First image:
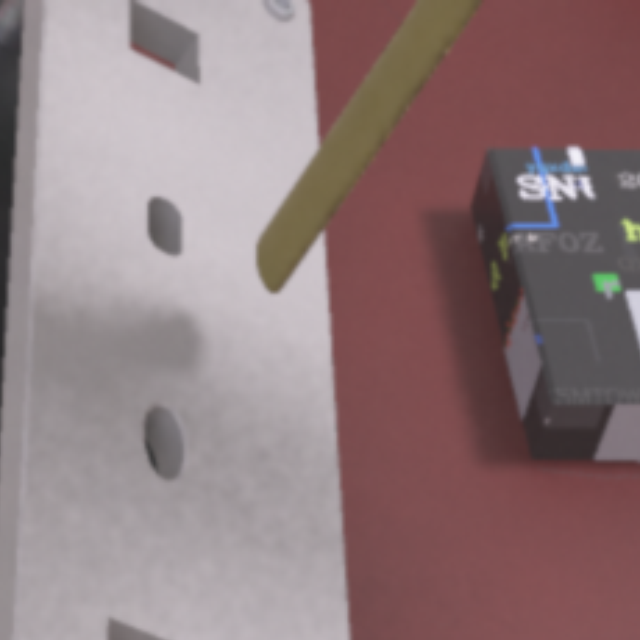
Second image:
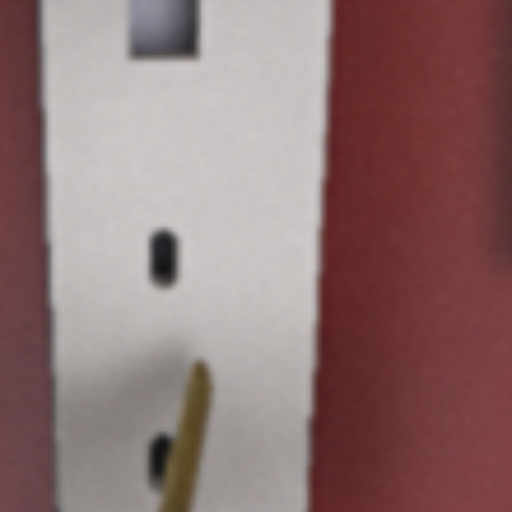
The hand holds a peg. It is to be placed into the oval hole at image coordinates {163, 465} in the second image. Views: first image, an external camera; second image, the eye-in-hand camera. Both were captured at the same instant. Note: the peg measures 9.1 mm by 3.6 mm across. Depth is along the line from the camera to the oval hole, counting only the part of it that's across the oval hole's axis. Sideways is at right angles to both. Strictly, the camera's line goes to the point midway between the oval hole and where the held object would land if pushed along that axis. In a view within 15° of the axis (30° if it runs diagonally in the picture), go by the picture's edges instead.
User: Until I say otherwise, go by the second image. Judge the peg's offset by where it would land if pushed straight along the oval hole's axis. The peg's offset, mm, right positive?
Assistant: 5.9 mm
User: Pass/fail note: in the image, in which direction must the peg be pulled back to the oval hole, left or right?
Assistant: Left
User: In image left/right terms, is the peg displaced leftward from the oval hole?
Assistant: No
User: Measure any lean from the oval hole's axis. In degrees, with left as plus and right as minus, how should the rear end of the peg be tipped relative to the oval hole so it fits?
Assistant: -6.5°
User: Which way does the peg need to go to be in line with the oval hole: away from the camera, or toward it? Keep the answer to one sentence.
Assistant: It needs to go away from the camera.
